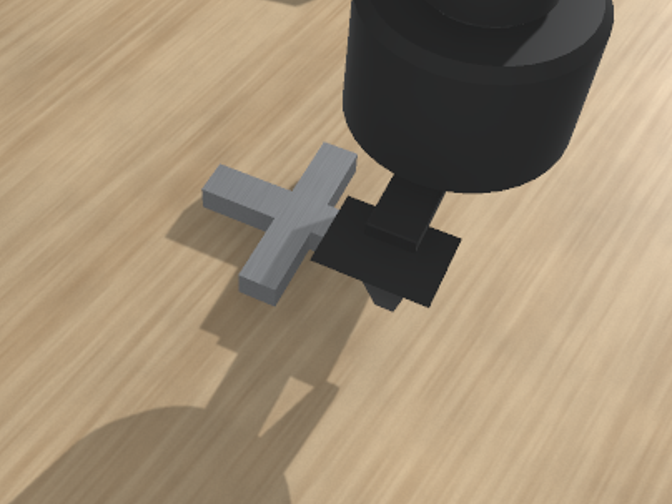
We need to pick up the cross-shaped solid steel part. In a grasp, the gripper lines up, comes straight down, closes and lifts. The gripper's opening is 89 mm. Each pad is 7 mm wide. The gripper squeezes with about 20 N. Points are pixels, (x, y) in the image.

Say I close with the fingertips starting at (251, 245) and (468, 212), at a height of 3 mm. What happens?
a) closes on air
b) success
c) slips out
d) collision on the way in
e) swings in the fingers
b
